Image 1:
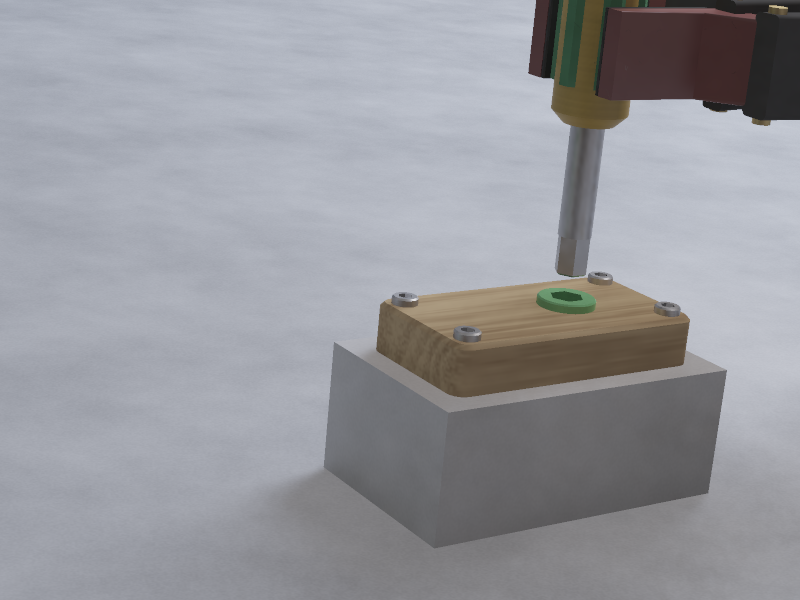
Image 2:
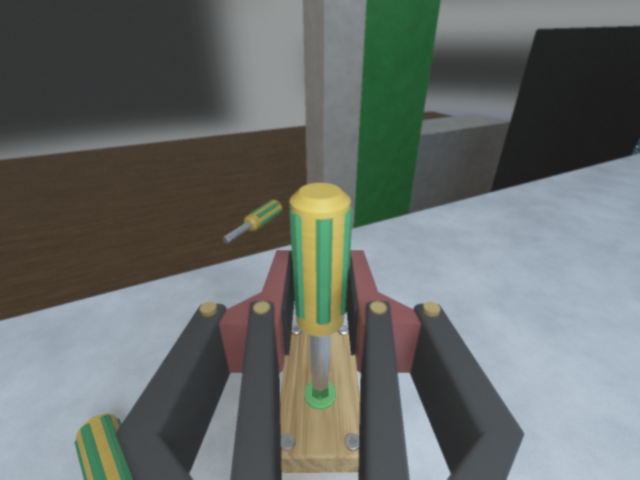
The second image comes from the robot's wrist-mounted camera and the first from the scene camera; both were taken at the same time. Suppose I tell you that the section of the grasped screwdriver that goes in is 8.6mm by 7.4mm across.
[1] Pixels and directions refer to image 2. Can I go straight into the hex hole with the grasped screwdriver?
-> Yes. It's lined up and straight, so slide it straight in.
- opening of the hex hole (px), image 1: (566, 296)
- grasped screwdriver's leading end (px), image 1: (569, 273)
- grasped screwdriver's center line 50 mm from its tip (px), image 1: (593, 78)
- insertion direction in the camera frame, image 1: [-0.09, 0.95, 0.30]
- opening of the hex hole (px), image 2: (320, 391)
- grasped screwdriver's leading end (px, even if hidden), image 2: (320, 383)
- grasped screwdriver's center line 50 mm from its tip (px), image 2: (320, 302)
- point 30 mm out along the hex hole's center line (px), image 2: (320, 348)
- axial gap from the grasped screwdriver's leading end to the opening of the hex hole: 6 mm
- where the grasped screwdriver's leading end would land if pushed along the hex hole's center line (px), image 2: (320, 392)
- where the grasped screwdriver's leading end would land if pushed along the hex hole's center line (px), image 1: (567, 296)
